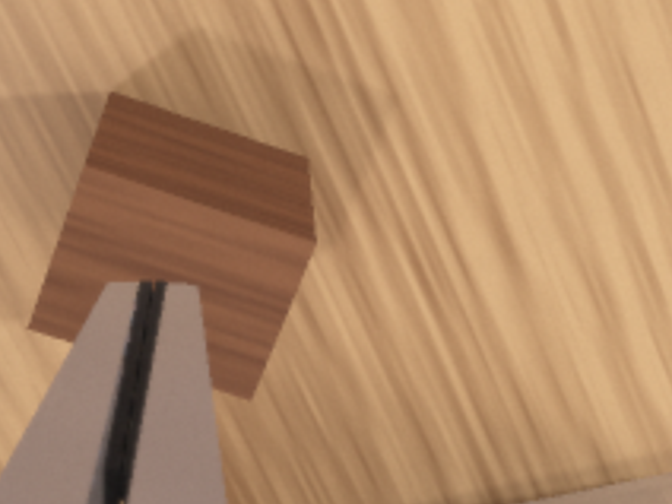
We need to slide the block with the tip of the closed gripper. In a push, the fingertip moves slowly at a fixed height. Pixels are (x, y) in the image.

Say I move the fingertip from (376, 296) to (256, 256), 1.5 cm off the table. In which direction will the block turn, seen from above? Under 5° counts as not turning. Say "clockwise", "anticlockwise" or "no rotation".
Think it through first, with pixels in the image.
In the image, it goes mostly left.
The center of mass is at (177, 237). Projected to the push's height, it's at (178, 230).
The push's line passes through the center of mass.
Pushing left, through the center of mass, slides it with almost no turn.
Answer: no rotation
